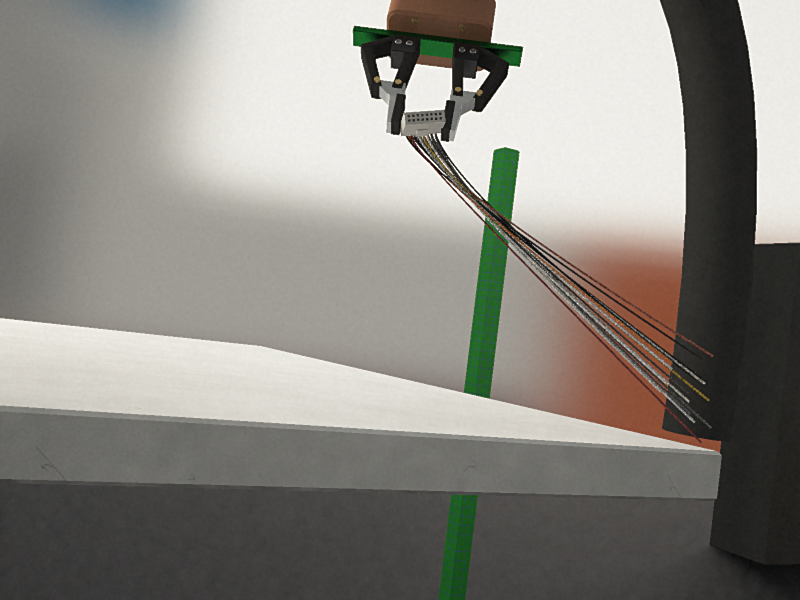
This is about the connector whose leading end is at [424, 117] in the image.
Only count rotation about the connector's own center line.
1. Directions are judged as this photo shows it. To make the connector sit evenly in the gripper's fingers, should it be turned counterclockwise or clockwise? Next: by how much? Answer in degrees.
Clockwise, 14 degrees
